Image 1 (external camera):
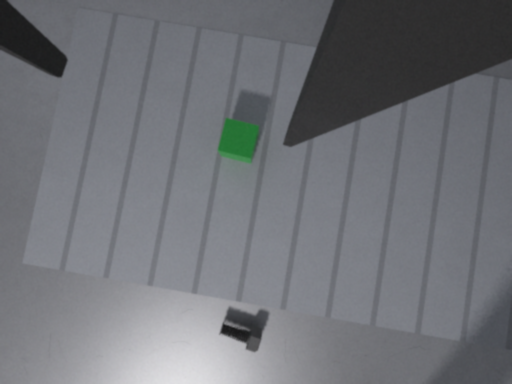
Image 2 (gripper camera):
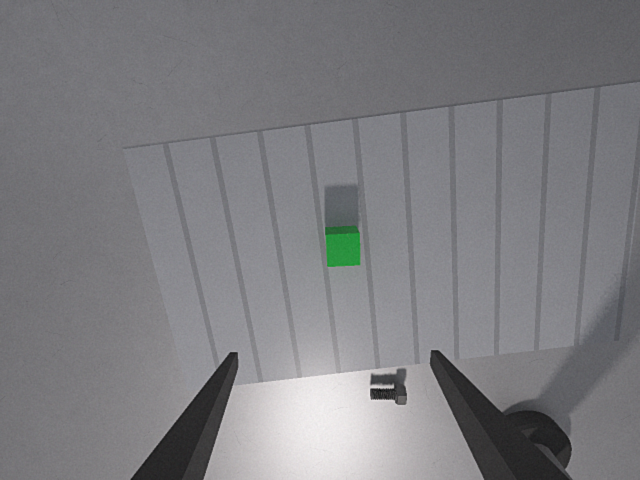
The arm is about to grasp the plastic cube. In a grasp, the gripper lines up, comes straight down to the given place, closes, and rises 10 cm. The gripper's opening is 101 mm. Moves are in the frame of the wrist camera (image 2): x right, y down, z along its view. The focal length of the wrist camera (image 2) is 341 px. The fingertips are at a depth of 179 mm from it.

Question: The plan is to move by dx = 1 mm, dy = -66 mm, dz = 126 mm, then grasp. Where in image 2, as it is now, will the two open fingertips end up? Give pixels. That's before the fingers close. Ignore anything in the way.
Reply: (272, 235) and (385, 234)

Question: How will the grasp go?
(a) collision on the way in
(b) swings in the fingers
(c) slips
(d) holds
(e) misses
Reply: d
